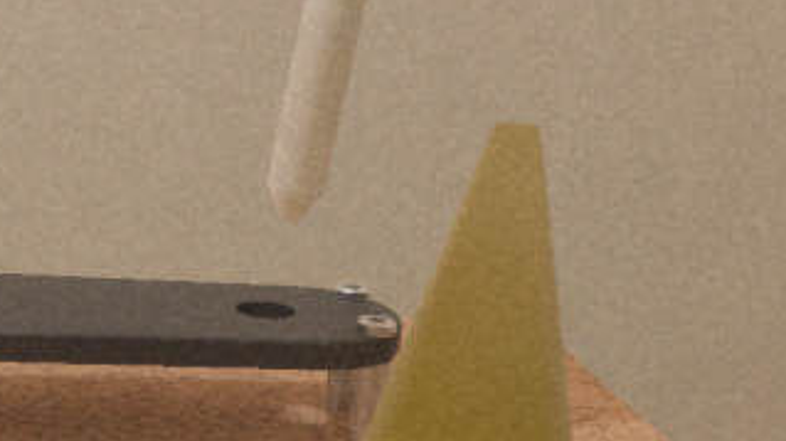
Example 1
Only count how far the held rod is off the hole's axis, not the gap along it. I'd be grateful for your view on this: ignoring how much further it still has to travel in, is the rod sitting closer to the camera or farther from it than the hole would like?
closer

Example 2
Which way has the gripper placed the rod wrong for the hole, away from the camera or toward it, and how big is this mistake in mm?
Toward the camera, 17 mm.

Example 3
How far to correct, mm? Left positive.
2 mm

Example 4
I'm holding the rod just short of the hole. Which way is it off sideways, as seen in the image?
Right.

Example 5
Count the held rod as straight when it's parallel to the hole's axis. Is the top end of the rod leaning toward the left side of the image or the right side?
Right side

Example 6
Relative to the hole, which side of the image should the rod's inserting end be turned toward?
Right

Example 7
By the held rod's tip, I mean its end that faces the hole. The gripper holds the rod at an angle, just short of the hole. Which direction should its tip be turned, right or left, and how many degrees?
Right, 7 degrees
